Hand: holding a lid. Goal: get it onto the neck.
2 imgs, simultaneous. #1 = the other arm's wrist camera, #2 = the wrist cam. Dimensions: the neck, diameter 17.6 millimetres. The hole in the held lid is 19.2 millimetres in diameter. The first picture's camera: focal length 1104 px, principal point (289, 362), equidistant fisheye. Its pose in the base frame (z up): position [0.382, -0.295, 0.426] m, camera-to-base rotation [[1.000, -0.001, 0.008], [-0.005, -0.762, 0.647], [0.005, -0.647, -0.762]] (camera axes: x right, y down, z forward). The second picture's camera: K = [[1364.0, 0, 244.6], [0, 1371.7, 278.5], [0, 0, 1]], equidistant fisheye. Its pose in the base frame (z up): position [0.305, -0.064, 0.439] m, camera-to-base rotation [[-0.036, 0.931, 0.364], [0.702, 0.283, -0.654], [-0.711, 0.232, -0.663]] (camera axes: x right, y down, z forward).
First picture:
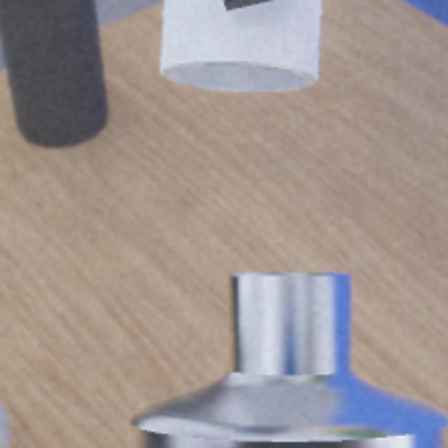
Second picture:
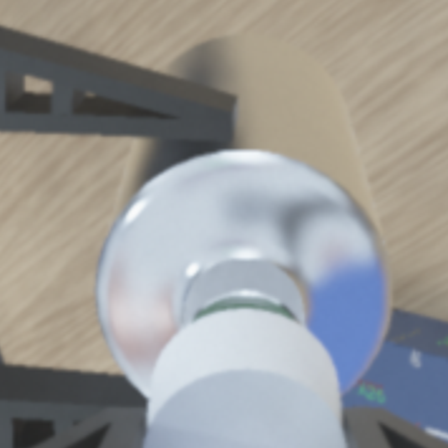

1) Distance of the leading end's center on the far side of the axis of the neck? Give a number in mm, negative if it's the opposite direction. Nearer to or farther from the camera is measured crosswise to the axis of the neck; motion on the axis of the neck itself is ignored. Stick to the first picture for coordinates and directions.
0.0
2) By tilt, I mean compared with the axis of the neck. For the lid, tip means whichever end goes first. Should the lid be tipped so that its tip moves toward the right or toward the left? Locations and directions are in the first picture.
Its tip should move toward the right.
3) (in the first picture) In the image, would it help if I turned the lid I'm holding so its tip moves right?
Yes
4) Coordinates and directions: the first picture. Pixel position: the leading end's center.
(238, 78)
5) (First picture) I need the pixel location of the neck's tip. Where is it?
(289, 273)
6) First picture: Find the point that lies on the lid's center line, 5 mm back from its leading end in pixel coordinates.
(240, 44)
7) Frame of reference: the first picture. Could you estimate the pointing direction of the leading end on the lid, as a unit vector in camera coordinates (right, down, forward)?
[-0.05, 1.00, 0.07]
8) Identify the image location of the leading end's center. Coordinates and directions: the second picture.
(244, 392)
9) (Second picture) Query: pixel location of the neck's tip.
(243, 351)
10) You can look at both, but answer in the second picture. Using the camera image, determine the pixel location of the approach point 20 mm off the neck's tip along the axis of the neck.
(243, 417)
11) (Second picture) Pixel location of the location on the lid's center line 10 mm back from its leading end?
(244, 436)
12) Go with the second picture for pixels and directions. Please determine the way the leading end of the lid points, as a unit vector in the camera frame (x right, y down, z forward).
[0.00, -0.41, 0.91]
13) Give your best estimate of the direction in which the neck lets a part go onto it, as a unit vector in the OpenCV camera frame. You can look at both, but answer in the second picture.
[0.00, -0.36, 0.93]
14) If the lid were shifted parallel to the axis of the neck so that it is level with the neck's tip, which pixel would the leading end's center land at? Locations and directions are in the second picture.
(244, 303)
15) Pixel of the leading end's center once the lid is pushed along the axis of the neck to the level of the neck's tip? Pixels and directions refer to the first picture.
(238, 273)
